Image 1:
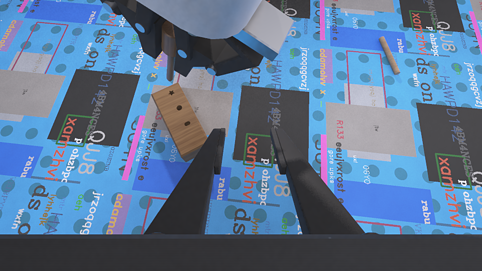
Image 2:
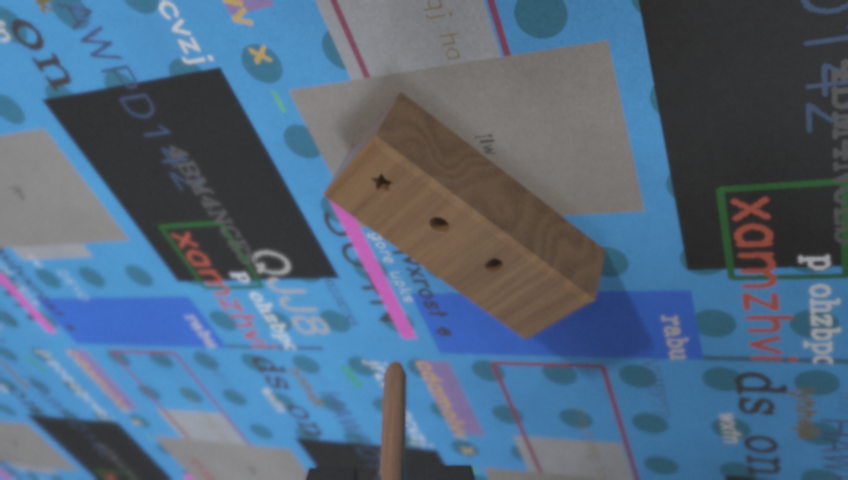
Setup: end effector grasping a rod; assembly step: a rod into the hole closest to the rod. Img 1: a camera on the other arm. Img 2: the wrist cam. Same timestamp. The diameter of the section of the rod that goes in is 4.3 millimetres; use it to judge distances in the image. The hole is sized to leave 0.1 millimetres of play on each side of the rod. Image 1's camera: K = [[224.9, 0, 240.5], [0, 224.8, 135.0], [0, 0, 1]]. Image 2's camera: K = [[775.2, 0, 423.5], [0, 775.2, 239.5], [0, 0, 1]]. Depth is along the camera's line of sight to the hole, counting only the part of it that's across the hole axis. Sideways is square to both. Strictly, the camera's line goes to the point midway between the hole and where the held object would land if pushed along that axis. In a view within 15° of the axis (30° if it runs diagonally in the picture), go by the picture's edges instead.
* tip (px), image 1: (169, 79)
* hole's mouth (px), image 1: (179, 107)
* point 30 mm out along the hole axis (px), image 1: (168, 88)
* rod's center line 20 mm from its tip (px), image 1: (171, 62)
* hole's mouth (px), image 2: (439, 225)
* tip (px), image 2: (395, 365)
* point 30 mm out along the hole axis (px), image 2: (397, 323)
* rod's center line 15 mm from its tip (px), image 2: (393, 430)
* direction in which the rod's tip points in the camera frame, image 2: [-0.01, -0.63, 0.77]
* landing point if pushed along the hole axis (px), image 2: (454, 221)
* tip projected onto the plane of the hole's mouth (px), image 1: (184, 107)
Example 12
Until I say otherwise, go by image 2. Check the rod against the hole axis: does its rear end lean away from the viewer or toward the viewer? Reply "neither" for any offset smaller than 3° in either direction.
toward
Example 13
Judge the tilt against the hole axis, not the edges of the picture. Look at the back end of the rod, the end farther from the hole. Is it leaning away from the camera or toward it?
Toward it
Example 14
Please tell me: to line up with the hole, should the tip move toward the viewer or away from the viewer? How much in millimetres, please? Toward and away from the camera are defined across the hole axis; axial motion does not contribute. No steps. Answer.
away, 2.9 mm
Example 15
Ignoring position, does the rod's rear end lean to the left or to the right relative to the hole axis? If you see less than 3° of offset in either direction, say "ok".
right
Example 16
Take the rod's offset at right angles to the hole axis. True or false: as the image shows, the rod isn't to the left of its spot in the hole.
True
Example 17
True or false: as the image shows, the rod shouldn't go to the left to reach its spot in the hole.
False
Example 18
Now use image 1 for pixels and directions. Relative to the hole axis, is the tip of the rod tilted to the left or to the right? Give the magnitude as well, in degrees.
left, 15.1°
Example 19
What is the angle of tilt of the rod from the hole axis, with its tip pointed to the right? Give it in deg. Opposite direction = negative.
-15.1
